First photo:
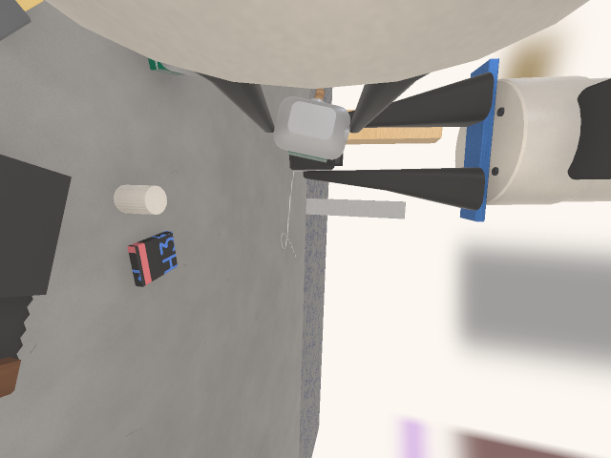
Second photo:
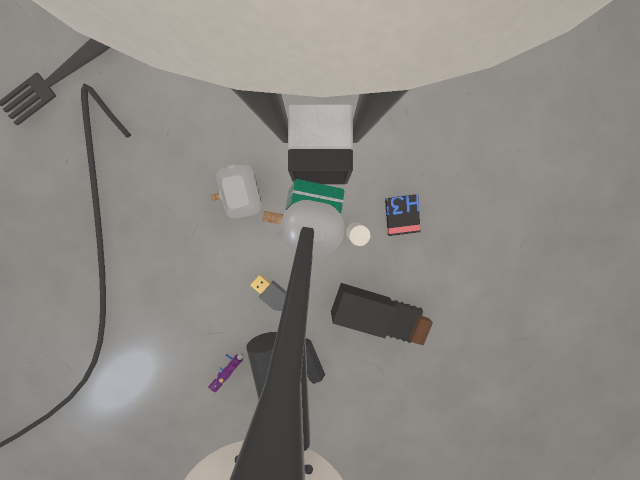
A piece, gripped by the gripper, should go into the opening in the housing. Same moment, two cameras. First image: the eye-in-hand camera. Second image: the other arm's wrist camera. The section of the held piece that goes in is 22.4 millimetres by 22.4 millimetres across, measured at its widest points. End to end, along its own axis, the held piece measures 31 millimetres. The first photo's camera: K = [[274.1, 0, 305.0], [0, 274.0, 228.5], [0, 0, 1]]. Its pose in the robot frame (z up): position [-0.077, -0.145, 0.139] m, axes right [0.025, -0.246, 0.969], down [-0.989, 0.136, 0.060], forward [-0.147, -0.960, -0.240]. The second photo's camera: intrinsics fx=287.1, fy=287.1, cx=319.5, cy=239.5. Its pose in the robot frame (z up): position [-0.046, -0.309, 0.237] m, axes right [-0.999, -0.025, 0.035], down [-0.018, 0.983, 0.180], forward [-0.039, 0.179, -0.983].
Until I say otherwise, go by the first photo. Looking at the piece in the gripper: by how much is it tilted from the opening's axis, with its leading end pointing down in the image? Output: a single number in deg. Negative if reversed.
8.7
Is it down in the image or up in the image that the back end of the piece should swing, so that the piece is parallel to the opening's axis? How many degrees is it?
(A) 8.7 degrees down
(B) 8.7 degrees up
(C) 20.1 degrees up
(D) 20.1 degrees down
A
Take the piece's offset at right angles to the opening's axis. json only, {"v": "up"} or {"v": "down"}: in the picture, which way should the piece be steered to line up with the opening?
{"v": "down"}
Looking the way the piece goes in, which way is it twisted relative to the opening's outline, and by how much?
Clockwise, 13.1°
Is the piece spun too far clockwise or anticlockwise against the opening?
clockwise
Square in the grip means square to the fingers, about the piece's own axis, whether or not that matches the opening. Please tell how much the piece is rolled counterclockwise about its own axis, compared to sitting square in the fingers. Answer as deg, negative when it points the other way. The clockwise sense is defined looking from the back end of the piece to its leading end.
-12.0
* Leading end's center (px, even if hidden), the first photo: [311, 140]
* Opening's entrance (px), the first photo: [311, 146]
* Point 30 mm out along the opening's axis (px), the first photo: [311, 137]
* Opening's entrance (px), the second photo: [320, 177]
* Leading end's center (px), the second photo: [315, 188]
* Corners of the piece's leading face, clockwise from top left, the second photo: [296, 178], [343, 188], [330, 196], [289, 188]
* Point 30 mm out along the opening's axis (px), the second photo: [320, 241]
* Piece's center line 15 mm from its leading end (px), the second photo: [310, 219]
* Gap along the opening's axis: 0.0050 m
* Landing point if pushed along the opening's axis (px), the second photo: [315, 177]
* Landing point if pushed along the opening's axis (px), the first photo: [311, 141]
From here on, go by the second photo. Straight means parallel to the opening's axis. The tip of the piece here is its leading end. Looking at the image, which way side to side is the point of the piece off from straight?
Right
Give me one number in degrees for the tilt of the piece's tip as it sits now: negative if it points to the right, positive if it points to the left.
-8.7°
